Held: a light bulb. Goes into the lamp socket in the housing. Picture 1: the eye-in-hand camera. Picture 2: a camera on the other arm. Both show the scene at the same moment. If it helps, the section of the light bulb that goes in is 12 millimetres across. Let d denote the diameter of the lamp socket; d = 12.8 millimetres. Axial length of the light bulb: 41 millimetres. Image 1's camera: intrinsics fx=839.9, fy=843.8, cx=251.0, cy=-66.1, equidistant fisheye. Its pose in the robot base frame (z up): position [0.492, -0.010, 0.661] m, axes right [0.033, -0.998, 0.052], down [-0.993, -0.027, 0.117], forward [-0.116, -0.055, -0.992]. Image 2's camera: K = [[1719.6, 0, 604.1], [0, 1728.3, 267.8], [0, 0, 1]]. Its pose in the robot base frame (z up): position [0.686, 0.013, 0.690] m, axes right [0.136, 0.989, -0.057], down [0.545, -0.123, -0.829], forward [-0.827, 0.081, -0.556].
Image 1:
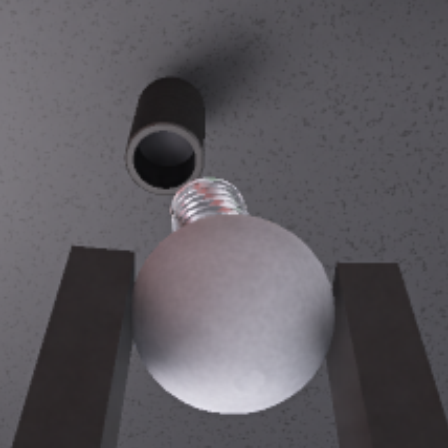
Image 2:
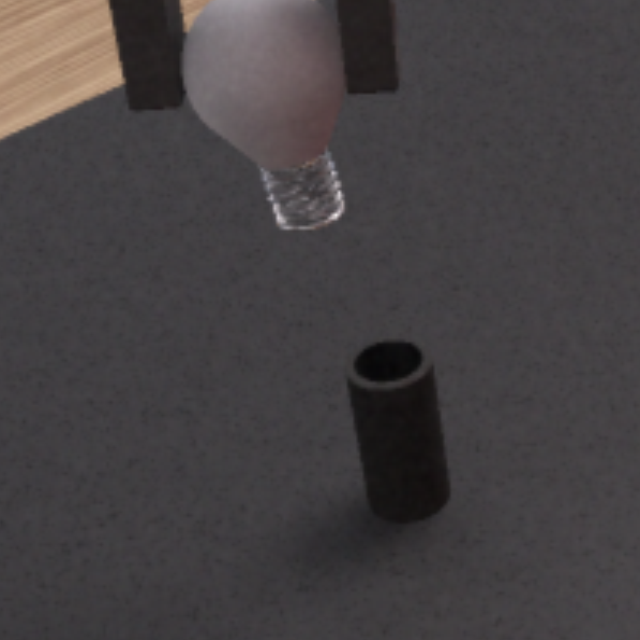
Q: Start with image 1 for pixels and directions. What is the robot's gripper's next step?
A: Swing the light bulb's back end 7 deg left and 6 deg toward the camera, pivoting on its leading end. Move the light bulb 8.0 mm left and 7.5 mm away from the camera. Then slide it straight in.
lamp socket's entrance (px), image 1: (164, 160)
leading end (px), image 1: (206, 207)
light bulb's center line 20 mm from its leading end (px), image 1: (224, 281)
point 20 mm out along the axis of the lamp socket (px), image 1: (159, 201)
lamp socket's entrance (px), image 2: (388, 361)
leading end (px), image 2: (312, 216)
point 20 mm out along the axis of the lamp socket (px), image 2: (374, 270)
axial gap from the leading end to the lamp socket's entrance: 37.0 mm
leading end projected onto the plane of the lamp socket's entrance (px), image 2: (343, 390)
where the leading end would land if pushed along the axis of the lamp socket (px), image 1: (206, 128)
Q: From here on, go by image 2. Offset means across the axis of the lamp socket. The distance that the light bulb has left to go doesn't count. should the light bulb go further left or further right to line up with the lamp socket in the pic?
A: further right
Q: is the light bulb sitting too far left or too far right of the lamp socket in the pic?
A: too far left
